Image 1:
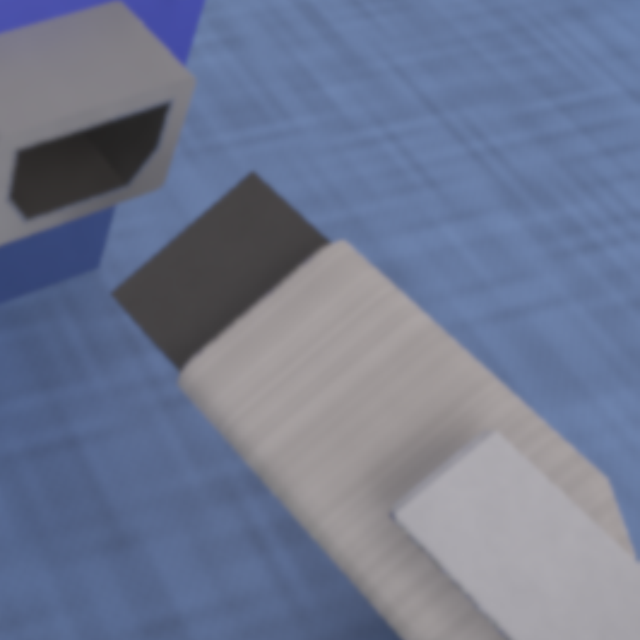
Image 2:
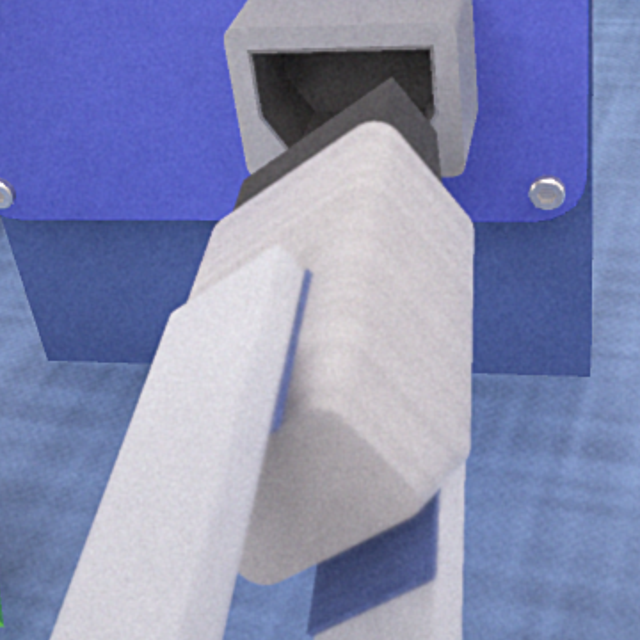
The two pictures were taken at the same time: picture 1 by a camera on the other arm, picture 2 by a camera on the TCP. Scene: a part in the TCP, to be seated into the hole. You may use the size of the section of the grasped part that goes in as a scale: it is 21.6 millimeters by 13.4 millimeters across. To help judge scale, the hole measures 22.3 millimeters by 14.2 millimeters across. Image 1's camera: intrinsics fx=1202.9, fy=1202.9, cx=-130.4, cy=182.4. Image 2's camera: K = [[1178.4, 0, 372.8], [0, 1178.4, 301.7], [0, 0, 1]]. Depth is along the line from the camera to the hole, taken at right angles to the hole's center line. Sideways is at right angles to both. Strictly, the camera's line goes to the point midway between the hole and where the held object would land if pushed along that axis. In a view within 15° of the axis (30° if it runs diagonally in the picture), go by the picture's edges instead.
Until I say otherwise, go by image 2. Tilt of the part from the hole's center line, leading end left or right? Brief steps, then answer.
Leading end at [353, 172]
50 mm back along its center line: [294, 482]
If it were straight, that would be at [235, 479]
The difference has a component of 55.5 px right
At about 12.66 px/mm, that's 55.5 / 12.66 = 4.4 mm
Its rear end leans asin(4.4 / 50) = 5° that way, so its leading end points left
Final answer: left

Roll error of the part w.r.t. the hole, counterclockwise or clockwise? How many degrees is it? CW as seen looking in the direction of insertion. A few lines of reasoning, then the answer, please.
Across its leading end, its midline runs from [315, 129] to [389, 213]
Matched to the hole, that would run from [346, 118] to [359, 222]
So it's rolled about 32° counterclockwise
Final answer: counterclockwise, 32 degrees

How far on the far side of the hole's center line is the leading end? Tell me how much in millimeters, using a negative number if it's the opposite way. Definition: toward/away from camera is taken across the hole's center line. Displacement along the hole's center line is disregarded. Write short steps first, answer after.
Image 2: leading end at [353, 172], hole at [345, 104]
Image 1: leading end at [192, 251], hole at [86, 165]
Let g be the gap along the axis, d the offset away from image 2's camera, and s the offset to the right in image 2
s ≈ 3.8 mm
In image 2 it looks 6.6 mm out along the axis: 0.48 g + 0.88 d - 0.02 s = 6.6
In image 1 it looks 15.8 mm out along the axis: 0.84 g + 0.26 d + 0.47 s = 15.8
Solving: g = 17.2 mm, d = -1.8 mm
Final answer: -1.8

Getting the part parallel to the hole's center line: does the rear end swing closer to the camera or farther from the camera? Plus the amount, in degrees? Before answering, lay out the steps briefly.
Leading end at [353, 172]
50 mm back along its center line: [294, 482]
If it were straight, that would be at [235, 479]
The difference has a component of 17.4 px closer to the camera
At about 8.83 px/mm, that's 17.4 / 8.83 = 2.0 mm
Its rear end leans asin(2.0 / 50) = 2° that way, so its leading end points farther from the camera
Final answer: farther, 2 degrees
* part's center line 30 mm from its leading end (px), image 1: [381, 443]
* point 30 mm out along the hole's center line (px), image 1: [229, 342]
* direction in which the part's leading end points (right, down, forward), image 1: [-0.51, -0.64, 0.58]
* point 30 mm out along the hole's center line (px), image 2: [291, 230]
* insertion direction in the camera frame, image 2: [0.17, -0.58, 0.80]
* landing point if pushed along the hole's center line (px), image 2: [378, 105]
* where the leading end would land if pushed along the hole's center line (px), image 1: [113, 157]

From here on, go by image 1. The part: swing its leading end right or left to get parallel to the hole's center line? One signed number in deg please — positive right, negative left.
4

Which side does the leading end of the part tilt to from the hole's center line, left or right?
left
